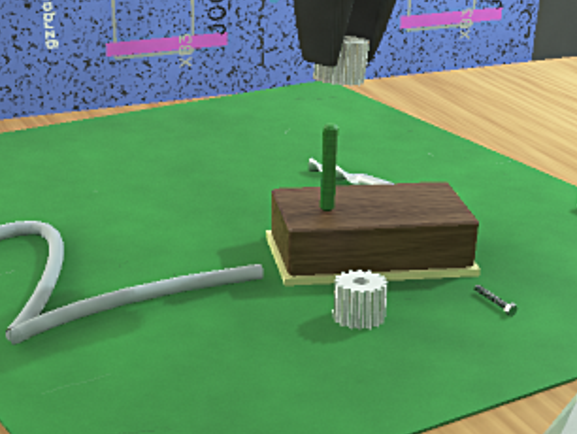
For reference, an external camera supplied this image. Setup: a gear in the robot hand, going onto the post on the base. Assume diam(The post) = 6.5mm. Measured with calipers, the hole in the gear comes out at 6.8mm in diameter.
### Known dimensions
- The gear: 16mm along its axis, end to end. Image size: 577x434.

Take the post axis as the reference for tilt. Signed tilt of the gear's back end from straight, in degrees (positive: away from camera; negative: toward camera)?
+5°

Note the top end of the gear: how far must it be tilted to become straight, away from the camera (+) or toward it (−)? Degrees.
-5°

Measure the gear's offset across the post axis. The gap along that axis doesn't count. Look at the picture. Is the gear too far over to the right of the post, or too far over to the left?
right

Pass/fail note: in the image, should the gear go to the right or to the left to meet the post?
To the left

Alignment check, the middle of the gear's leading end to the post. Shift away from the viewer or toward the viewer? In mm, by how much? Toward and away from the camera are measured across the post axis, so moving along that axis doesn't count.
Unclear from this view: somewhere between 8.0 mm toward and 4.0 mm away. I'd look again from closer, or from another side.

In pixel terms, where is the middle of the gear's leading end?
[338, 80]

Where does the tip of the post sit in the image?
[330, 124]

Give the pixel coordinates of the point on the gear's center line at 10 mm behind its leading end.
[341, 55]

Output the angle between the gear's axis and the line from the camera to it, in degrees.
80

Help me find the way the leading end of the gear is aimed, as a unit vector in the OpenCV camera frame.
[-0.09, 0.89, 0.45]

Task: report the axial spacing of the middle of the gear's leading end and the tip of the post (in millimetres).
19.0

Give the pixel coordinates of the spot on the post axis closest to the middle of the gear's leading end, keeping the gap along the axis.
[332, 79]

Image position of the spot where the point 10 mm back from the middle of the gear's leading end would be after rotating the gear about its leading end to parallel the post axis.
[339, 55]
